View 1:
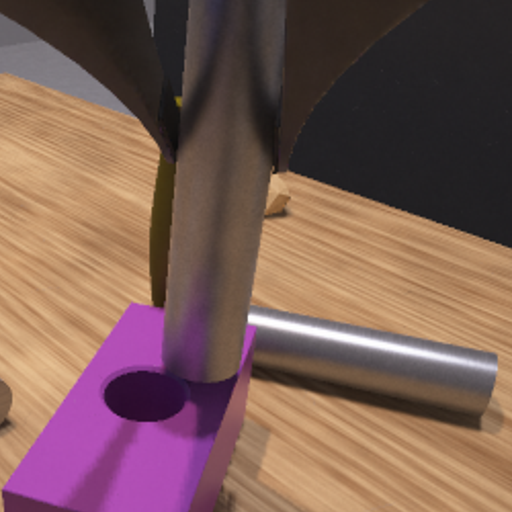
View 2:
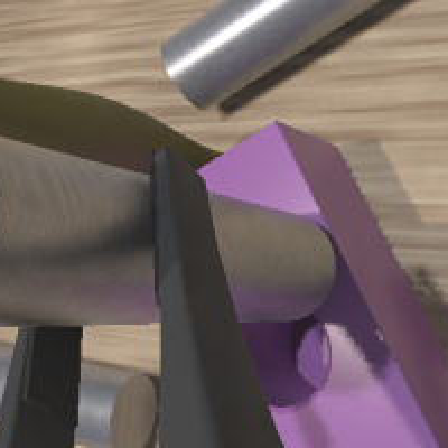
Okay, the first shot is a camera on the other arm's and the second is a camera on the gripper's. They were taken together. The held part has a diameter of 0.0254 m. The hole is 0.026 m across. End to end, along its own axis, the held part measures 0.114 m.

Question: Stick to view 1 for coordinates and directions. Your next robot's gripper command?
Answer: Shift the held part 16.9 mm to the left and 12.2 mm nearer to the camera. Then guide it straight in.
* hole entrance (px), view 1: (144,392)
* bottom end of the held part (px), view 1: (200,358)
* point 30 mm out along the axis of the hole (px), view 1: (147,310)
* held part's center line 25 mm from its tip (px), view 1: (208,290)
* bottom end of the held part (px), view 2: (282,266)
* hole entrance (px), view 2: (274,352)
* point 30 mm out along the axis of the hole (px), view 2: (215,359)
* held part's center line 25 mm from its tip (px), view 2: (236,261)
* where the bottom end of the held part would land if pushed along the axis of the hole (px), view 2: (292,267)
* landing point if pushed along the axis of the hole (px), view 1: (199,372)
